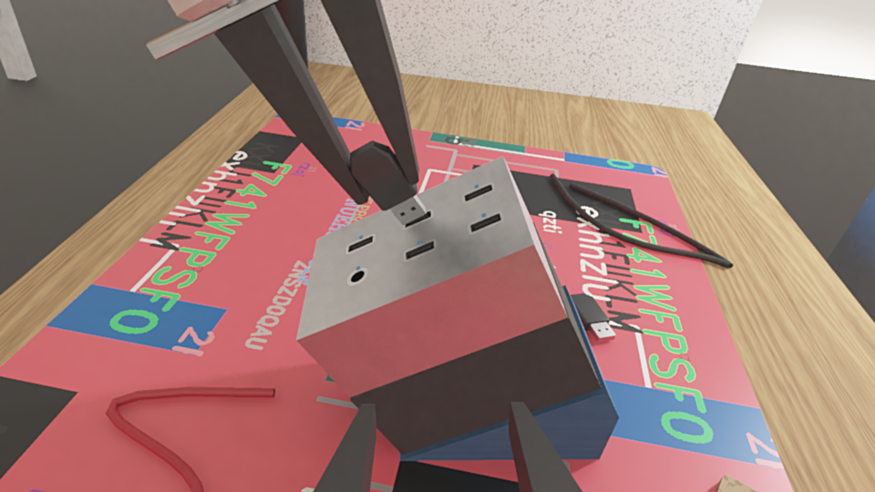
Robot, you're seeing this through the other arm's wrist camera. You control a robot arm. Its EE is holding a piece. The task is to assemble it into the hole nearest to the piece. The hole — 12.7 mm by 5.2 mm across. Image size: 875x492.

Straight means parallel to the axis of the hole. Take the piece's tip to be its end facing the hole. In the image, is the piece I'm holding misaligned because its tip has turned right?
Yes
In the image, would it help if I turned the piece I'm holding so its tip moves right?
No
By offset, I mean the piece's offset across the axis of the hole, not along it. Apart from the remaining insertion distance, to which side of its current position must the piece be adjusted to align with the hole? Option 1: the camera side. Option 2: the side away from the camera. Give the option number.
2
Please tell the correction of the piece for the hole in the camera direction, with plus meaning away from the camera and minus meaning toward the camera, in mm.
+1.4 mm
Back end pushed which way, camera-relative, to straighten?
Away from the camera.
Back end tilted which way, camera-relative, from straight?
Toward the camera.
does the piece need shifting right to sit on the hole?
yes
